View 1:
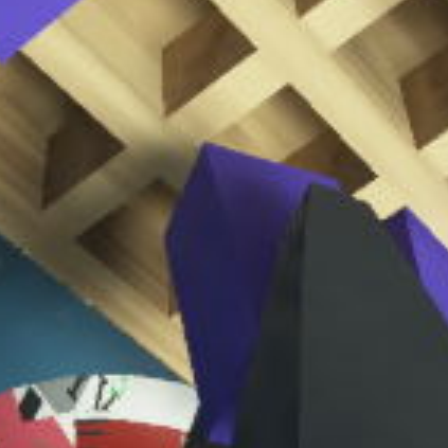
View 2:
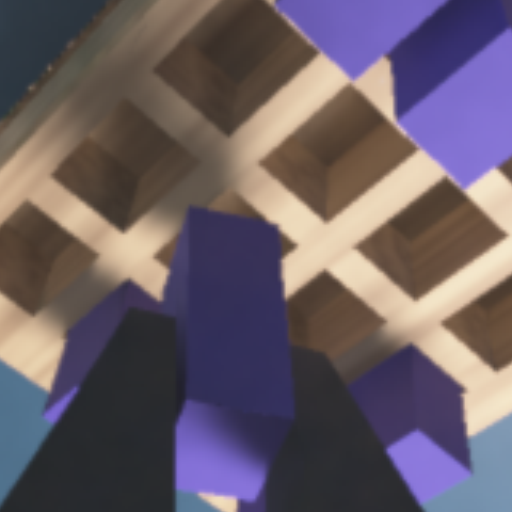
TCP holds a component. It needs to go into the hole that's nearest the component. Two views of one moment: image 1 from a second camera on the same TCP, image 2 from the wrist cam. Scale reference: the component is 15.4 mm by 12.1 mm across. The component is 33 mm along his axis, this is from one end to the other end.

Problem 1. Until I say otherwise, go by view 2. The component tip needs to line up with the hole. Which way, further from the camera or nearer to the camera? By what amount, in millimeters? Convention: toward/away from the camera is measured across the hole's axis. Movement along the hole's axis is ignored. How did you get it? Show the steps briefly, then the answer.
View 2: leading end at [218, 258], hole at [224, 251]
View 1: leading end at [249, 207], hole at [288, 164]
Let g be the gap along the axis, d the offset away from view 2's camera, and s the offset to the right in view 2
s ≈ -0.6 mm
In view 2 it looks 1.0 mm out along the axis: 0.58 g + 0.82 d = 1.0
In view 1 it looks -4.8 mm across the axis (right is positive): 0.92 d + 0.39 s = -4.8
Solving: g = 8.7 mm, d = -5.0 mm
=> 5.0 mm further

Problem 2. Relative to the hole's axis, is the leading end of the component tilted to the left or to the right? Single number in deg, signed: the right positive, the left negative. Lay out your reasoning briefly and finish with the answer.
Leading end at [218, 258]
30 mm back along its center line: [221, 430]
If it were straight, that would be at [194, 412]
The difference has a component of 30.1 px to the right
At about 8.85 px/mm, that's 30.1 / 8.85 = 3.4 mm
Its tail end leans asin(3.4 / 30) = 7° that way, so its leading end points to the left
=> -7

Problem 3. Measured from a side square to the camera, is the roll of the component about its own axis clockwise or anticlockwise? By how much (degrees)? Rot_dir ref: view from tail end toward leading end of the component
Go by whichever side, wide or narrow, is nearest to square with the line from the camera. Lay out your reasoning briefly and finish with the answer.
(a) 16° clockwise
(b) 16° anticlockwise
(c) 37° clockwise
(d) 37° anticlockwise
Across its leading end, its midline runs from [174, 249] to [262, 266]
Square to the camera, that would run from [173, 259] to [264, 257]
So it's rolled about 16° clockwise
=> a

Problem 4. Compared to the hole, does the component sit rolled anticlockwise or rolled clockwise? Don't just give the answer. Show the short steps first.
Across its leading end, its midline runs from [174, 249] to [262, 266]
Matched to the hole, that would run from [184, 234] to [251, 280]
So it's rolled about 27° anticlockwise
=> anticlockwise

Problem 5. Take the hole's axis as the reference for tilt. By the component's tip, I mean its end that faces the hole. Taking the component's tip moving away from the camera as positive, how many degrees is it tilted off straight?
-5°

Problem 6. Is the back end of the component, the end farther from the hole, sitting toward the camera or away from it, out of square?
Away from it
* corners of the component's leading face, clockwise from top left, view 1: [203, 141], [336, 179], [291, 269], [162, 235]
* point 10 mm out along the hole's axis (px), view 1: [296, 217]
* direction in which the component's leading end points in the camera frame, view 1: [-0.19, -0.57, 0.80]
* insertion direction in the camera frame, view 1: [-0.08, -0.64, 0.76]
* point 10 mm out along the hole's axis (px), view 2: [218, 293]
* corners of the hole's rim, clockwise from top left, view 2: [151, 256], [230, 186], [299, 246], [219, 310]
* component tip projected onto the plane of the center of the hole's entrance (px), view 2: [224, 221]
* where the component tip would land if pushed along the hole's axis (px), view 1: [244, 160]

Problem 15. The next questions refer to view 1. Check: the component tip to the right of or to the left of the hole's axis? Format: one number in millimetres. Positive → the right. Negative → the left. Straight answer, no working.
-4.9

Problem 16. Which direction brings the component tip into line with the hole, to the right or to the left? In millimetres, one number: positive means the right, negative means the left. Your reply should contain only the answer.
4.9
